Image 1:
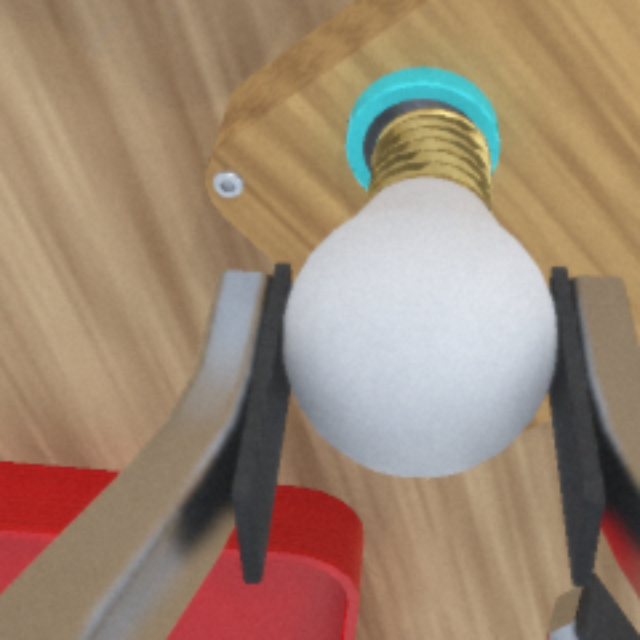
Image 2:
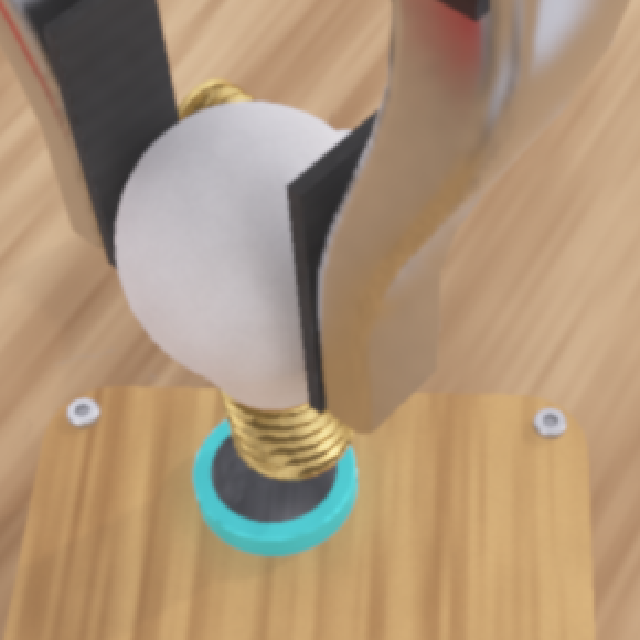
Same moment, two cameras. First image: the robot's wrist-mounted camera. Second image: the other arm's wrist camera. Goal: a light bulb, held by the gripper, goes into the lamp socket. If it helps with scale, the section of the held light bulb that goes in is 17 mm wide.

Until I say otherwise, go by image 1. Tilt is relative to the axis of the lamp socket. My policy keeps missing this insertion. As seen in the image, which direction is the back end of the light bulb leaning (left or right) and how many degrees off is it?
Left, 2 degrees

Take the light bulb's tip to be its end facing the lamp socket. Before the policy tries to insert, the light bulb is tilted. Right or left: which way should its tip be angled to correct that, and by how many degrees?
Left, 2 degrees

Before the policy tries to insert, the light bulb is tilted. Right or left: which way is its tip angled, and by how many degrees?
Right, 2 degrees

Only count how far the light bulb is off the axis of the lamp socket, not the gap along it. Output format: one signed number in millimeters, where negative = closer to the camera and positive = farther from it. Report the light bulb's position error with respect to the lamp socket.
-3.5

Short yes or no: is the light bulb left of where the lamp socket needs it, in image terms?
No

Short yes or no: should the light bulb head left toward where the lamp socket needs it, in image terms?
Yes
